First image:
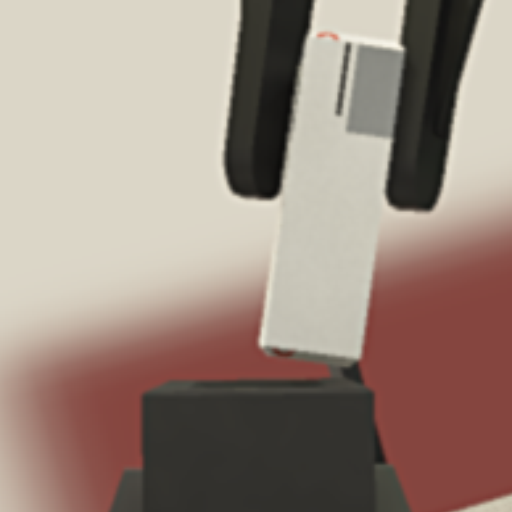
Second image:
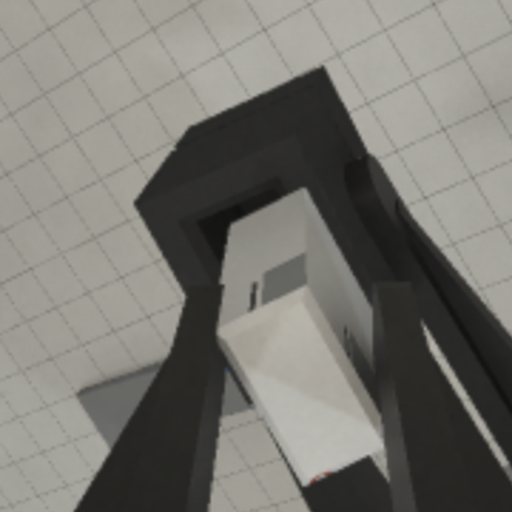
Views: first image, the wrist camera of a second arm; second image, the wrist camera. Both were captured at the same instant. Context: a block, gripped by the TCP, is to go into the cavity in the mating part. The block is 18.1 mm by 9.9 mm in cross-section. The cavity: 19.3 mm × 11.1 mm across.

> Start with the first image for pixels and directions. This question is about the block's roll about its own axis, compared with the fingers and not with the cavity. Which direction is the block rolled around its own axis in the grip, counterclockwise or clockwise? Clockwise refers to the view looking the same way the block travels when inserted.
Counterclockwise
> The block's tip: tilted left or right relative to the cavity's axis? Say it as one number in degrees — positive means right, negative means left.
-9.0
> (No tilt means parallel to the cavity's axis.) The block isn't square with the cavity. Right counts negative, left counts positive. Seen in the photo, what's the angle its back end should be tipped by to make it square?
9.0°
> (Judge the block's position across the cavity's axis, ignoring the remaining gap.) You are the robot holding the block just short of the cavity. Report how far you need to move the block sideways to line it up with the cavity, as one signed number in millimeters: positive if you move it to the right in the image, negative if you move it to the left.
-5.2 mm
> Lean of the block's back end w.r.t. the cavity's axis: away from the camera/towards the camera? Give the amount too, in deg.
Away, 0.5 degrees
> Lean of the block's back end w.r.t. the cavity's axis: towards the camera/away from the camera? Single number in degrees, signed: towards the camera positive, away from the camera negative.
-0.5
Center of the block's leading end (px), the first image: (304, 360)
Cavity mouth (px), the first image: (257, 383)
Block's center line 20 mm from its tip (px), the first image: (330, 178)
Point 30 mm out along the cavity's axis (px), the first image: (252, 108)
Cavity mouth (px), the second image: (269, 275)
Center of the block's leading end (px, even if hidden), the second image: (303, 267)
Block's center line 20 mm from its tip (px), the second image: (304, 334)
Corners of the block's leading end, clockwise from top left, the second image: (241, 225), (301, 195), (363, 308), (305, 337)
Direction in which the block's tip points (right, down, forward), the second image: [-0.02, -0.26, 0.96]
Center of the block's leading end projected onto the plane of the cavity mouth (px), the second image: (306, 258)
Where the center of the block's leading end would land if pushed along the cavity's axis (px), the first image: (305, 383)
